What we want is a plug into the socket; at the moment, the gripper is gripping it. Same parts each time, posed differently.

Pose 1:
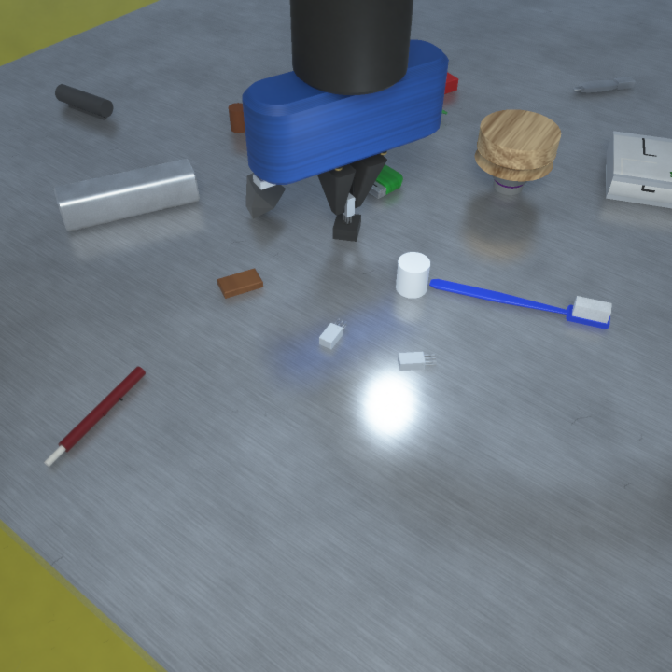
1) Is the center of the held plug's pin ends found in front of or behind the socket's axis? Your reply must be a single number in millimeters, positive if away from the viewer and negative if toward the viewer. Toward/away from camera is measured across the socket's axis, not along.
0
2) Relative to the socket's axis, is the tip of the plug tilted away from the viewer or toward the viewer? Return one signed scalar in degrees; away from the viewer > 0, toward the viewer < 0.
0.4
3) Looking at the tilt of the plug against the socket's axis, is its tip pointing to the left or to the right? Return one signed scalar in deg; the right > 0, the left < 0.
-0.4
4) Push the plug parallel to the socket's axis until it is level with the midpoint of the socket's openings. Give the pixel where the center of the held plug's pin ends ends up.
(347, 221)
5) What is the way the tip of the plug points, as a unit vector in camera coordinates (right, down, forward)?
[-0.01, 0.69, 0.73]

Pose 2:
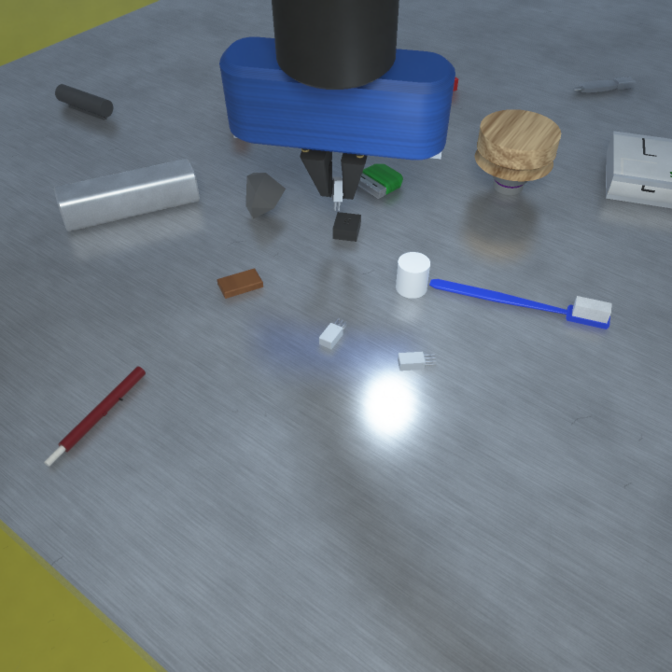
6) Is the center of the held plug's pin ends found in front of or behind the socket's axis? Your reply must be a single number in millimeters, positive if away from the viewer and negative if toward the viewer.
-4
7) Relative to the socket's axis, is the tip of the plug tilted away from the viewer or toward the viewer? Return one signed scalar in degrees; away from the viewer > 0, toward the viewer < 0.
-15.5
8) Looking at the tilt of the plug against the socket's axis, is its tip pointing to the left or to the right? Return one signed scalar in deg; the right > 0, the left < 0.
-1.9
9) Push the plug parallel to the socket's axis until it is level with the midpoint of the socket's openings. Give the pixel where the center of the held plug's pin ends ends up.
(336, 224)
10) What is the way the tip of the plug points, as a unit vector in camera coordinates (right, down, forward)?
[-0.04, 0.86, 0.51]

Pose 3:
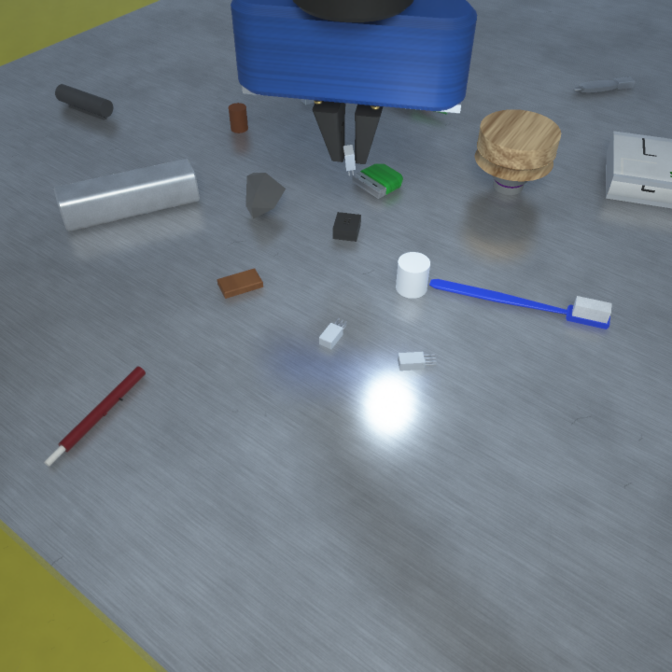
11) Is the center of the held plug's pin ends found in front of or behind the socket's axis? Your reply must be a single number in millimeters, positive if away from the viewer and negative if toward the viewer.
-1
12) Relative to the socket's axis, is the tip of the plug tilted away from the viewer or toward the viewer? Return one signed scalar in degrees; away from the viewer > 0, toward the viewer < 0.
17.8
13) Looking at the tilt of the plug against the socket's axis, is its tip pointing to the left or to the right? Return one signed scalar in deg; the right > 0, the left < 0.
4.4
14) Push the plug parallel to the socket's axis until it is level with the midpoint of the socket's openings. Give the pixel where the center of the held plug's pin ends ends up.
(349, 222)
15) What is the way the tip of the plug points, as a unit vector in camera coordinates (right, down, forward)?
[0.08, 0.44, 0.90]

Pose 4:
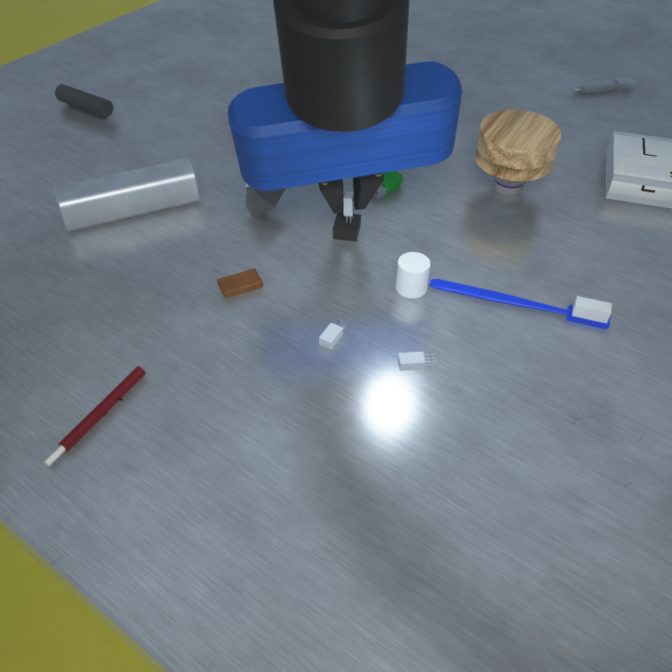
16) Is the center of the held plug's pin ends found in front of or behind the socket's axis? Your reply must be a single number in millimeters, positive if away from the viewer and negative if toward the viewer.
1
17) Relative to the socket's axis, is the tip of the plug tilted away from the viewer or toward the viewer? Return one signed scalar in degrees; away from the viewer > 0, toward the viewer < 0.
-0.2
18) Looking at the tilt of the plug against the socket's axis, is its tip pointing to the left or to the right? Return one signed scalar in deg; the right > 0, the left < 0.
2.2
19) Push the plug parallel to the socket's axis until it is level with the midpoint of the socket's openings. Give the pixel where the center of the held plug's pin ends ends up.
(349, 220)
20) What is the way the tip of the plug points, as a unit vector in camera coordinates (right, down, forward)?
[0.03, 0.69, 0.72]

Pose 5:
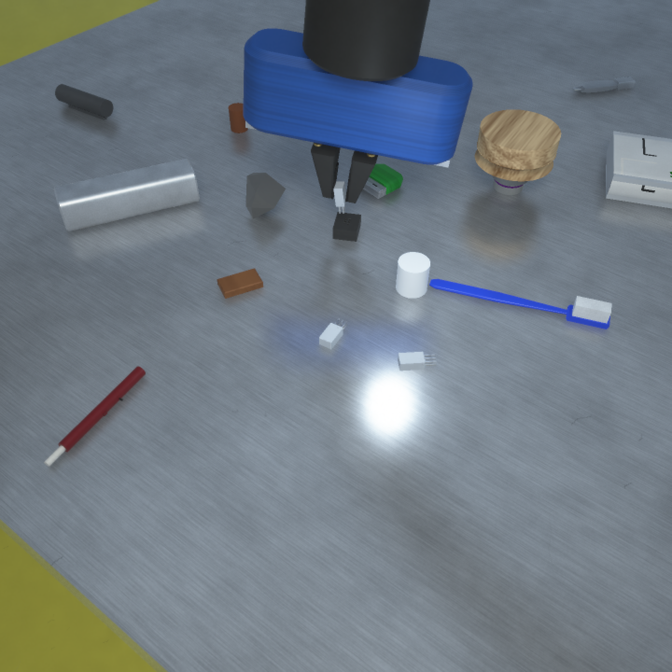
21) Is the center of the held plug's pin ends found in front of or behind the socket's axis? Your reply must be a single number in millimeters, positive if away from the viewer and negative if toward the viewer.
0
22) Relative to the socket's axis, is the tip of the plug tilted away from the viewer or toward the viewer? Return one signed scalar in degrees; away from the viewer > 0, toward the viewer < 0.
0.0
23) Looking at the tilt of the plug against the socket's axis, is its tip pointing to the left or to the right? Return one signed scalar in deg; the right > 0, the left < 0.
6.6
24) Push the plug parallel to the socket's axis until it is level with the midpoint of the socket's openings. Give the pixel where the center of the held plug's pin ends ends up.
(342, 221)
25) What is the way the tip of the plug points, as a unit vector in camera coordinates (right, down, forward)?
[0.11, 0.69, 0.72]

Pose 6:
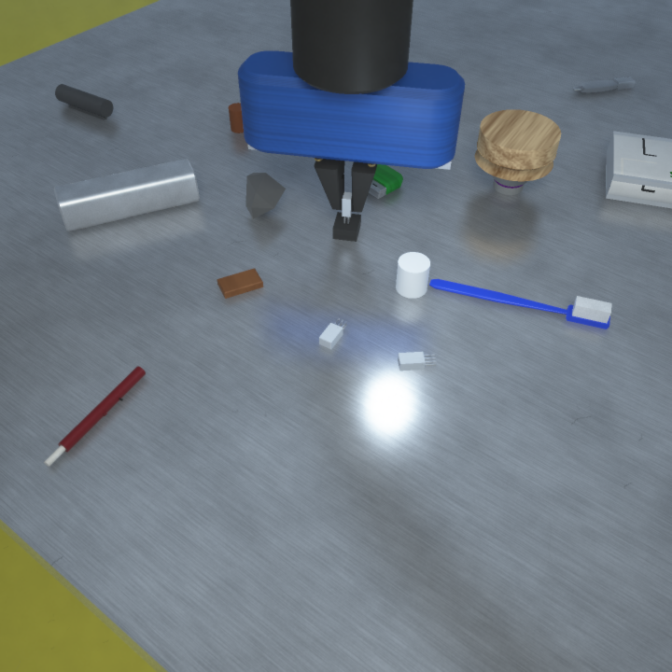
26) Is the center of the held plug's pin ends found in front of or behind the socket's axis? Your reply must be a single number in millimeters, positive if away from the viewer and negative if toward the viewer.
0
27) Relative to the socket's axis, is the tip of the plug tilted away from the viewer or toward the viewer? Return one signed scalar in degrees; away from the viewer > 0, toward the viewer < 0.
0.0
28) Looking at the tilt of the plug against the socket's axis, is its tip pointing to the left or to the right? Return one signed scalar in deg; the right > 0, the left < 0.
0.0
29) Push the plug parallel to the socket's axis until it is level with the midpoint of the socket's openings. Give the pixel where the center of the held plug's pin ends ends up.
(347, 221)
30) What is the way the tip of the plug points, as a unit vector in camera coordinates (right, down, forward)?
[0.00, 0.69, 0.72]

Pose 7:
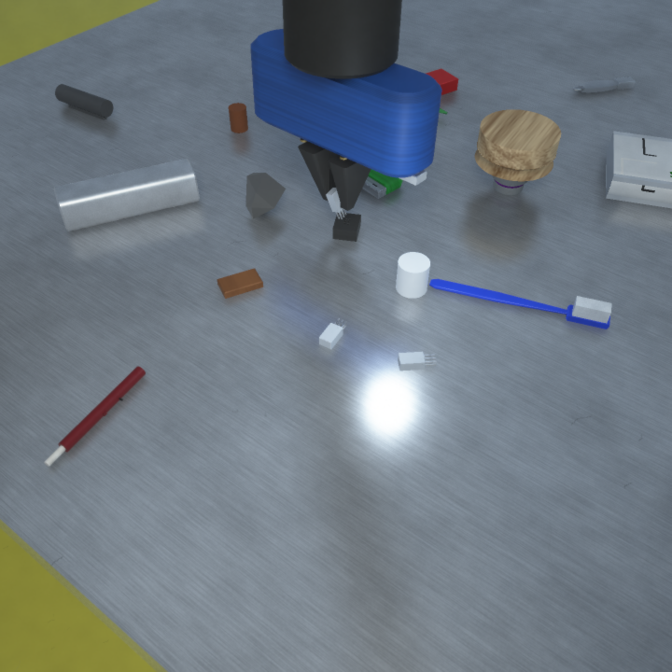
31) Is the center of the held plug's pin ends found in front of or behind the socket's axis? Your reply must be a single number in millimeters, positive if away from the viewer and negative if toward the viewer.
1
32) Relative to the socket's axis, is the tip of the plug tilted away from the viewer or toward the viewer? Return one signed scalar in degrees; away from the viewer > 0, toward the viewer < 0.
-3.5
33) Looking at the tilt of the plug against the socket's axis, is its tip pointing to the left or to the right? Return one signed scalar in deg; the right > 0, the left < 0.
19.0
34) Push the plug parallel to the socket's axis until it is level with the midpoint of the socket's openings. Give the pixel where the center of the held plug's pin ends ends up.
(342, 220)
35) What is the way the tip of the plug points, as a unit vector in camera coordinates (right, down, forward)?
[0.32, 0.70, 0.64]
